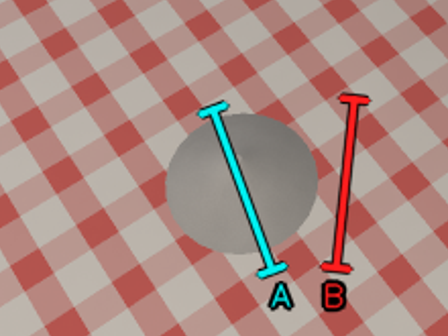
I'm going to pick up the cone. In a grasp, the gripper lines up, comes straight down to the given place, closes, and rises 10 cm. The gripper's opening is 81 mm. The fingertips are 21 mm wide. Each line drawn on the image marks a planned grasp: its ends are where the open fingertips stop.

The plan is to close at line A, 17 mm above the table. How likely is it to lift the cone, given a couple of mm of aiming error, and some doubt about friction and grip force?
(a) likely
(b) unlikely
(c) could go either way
b
